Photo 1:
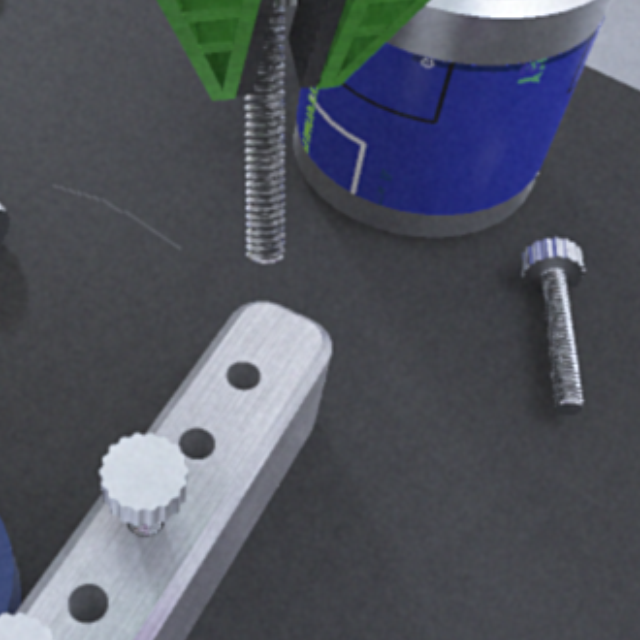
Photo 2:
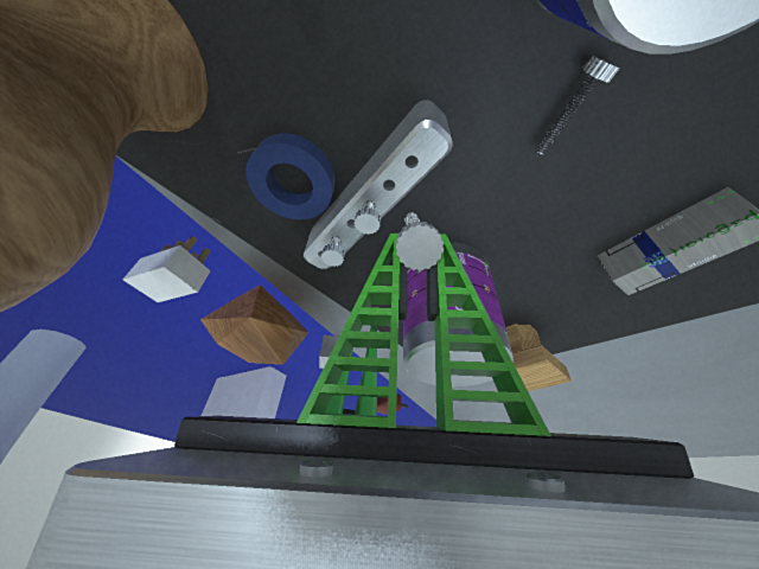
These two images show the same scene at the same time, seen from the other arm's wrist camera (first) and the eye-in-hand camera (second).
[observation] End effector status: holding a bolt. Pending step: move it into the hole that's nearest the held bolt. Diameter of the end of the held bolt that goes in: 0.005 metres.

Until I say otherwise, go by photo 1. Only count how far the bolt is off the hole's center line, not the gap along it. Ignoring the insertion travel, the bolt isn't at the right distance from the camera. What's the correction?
Move it farther from the camera.
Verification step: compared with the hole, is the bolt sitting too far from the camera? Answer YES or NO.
NO
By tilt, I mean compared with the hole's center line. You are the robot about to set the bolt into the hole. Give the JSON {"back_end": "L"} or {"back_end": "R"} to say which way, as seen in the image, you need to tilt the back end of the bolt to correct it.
{"back_end": "R"}
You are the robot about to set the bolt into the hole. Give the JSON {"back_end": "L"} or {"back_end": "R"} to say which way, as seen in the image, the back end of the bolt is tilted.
{"back_end": "L"}
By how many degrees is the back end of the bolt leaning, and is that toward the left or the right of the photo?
7°, toward the left.
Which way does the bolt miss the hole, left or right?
right
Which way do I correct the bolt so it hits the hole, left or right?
left
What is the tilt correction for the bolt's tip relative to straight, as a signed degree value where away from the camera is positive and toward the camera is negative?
+25°
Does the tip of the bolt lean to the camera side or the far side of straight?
It leans to the camera side, by 25°.
